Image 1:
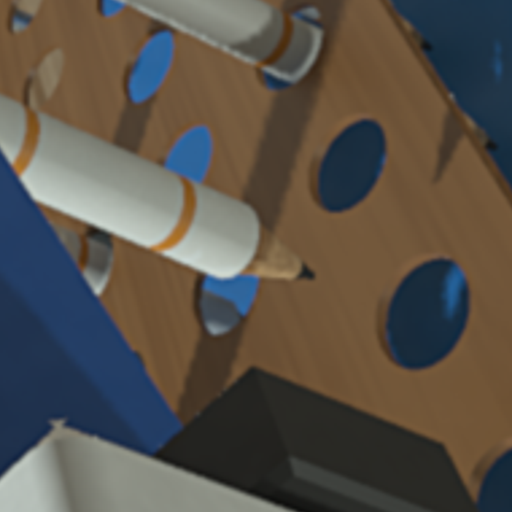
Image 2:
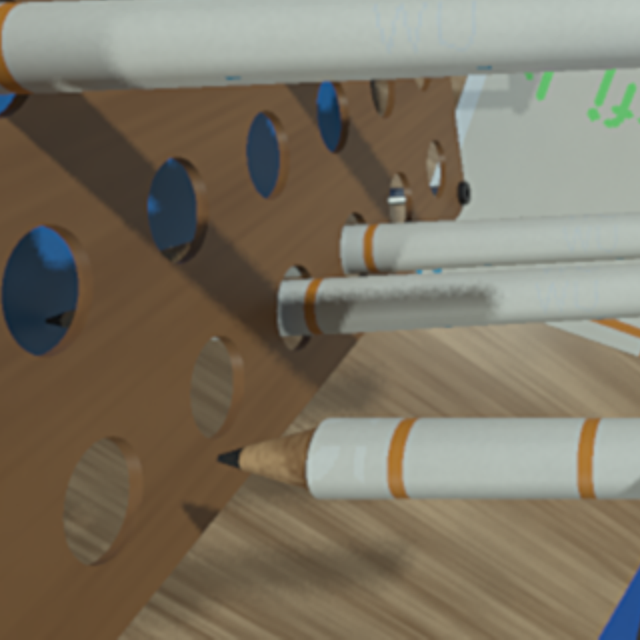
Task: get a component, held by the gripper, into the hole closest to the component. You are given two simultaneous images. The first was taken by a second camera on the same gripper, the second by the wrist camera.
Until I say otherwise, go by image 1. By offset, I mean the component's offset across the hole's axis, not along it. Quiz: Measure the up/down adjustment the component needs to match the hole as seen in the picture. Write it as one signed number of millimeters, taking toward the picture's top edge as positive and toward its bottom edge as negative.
+1.6 mm
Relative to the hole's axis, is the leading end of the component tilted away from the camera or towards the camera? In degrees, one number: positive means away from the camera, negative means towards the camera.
4
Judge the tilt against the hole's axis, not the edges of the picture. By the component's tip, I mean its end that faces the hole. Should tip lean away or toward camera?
toward
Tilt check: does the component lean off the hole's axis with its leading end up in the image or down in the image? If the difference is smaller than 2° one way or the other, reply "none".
none
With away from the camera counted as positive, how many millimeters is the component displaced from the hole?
3.8 mm
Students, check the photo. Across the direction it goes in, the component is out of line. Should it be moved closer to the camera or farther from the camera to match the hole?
Closer
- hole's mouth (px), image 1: (421, 310)
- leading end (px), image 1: (312, 276)
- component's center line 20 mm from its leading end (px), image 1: (186, 220)
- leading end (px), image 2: (219, 458)
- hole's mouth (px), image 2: (105, 499)
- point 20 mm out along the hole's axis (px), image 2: (273, 489)
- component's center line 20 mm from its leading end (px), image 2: (380, 458)
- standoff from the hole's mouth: 13.0 mm
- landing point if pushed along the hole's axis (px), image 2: (110, 464)
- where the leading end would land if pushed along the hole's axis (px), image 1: (395, 313)
